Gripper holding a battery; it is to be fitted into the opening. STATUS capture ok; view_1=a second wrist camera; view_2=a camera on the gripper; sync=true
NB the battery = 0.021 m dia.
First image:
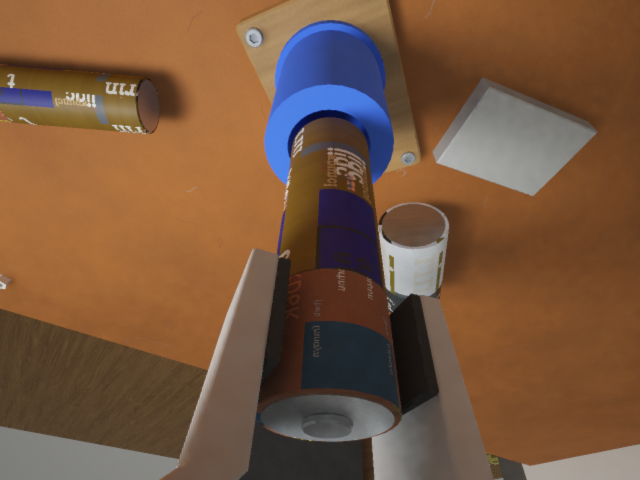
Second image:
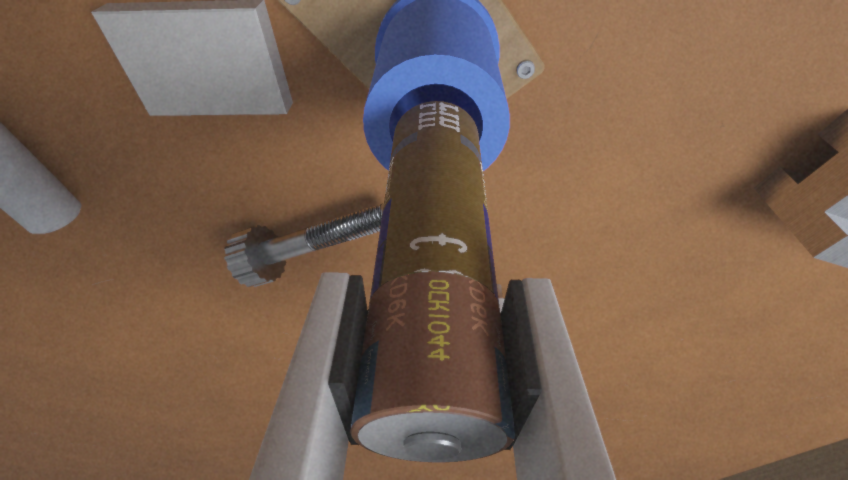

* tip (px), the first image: [330, 152]
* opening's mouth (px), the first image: [328, 149]
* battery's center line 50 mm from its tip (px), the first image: [328, 303]
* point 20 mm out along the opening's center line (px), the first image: [328, 193]
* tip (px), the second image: [436, 140]
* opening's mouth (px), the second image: [435, 129]
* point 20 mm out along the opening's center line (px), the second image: [435, 177]
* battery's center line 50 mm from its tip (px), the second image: [433, 309]
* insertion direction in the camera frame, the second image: [0.03, -0.72, 0.69]
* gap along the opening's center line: 3.2 mm
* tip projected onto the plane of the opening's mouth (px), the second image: [436, 133]
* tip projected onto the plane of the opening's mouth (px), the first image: [330, 146]
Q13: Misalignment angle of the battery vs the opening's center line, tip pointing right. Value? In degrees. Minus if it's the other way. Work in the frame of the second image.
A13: 0
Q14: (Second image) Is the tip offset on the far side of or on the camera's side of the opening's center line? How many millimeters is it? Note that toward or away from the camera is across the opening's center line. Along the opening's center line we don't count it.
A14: far side, 1.1 mm
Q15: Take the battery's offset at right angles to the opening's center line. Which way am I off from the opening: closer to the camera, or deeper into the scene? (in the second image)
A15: Deeper into the scene.
